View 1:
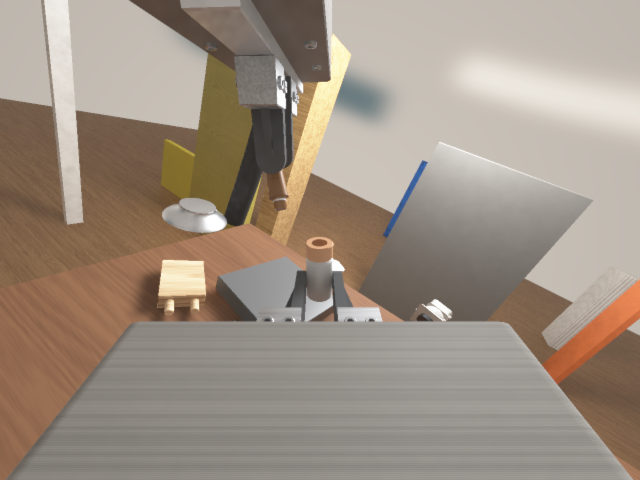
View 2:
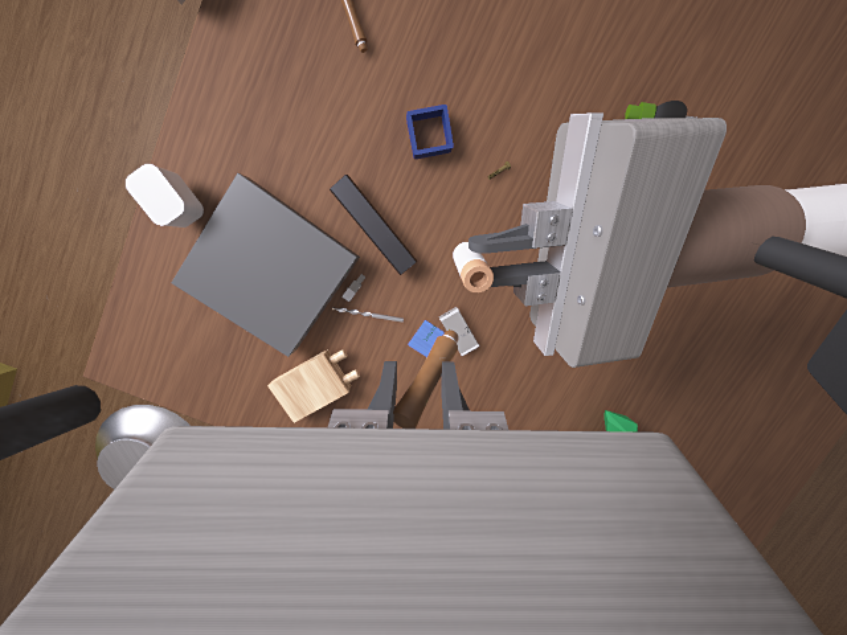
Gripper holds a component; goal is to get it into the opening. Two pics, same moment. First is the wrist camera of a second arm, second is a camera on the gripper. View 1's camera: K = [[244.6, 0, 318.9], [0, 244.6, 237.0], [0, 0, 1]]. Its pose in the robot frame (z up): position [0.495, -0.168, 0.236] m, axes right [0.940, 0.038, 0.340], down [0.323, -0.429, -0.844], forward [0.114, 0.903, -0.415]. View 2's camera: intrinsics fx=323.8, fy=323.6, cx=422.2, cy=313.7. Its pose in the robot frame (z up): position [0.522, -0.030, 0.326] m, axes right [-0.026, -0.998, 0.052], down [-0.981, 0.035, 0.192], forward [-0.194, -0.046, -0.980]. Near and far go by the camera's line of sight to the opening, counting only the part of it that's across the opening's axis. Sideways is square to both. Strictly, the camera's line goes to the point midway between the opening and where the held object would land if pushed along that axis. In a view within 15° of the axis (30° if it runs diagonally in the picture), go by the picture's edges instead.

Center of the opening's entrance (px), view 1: (319, 242)
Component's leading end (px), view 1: (281, 209)
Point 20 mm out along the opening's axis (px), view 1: (319, 203)
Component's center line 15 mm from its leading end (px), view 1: (276, 181)
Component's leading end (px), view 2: (452, 334)
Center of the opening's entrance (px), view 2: (478, 279)
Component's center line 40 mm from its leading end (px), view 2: (409, 409)
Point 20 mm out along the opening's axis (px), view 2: (489, 301)
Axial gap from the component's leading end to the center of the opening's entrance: 12.4 mm
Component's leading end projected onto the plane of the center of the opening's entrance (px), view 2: (448, 319)
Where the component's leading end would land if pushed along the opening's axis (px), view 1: (282, 231)
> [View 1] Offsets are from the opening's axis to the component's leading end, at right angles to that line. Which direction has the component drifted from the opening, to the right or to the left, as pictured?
It has drifted to the left.
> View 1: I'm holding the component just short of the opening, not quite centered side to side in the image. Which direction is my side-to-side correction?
Rightward.
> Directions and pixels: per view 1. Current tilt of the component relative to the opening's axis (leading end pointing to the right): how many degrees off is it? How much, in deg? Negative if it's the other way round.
8
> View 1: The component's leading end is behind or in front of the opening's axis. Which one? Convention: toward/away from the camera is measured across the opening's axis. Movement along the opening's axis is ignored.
Behind
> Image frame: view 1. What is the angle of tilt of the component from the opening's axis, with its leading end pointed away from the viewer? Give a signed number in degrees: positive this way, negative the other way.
-32
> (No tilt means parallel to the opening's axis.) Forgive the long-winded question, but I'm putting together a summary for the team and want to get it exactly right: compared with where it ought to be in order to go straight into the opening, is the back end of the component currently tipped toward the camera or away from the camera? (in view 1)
Away
